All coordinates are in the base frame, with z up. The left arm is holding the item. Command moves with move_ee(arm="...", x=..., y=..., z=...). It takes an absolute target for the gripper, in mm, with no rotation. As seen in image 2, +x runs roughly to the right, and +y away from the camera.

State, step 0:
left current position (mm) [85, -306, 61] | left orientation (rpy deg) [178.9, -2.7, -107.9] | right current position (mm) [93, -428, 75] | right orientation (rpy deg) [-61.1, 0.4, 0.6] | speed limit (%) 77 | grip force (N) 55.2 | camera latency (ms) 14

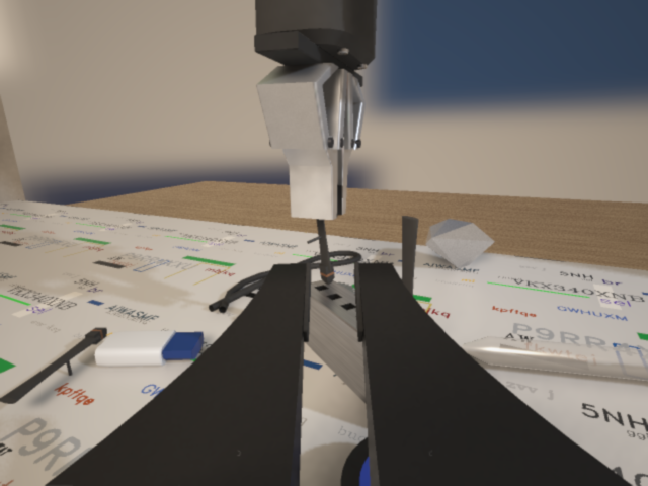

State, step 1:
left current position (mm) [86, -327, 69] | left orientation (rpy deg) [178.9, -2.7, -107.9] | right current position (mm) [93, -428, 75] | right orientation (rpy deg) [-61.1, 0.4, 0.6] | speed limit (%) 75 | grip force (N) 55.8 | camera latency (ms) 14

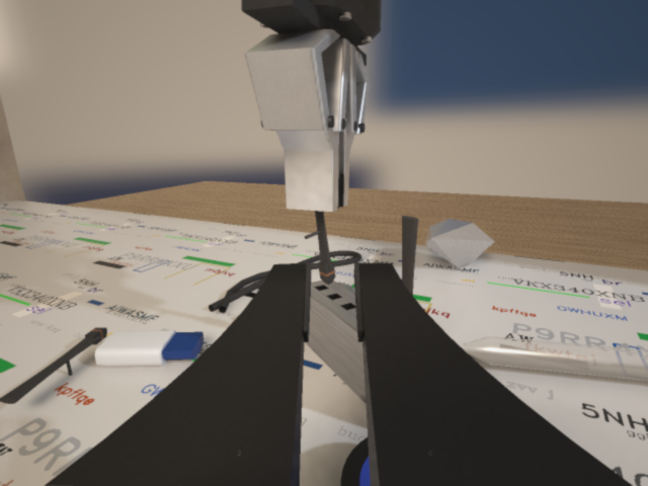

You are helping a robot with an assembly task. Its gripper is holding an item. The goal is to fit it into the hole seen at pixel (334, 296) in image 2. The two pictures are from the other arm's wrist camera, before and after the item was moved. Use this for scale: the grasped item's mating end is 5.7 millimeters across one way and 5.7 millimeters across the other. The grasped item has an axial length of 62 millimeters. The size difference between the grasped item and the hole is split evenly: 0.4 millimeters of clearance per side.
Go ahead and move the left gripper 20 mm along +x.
move_ee(arm="left", x=106, y=-327, z=69)
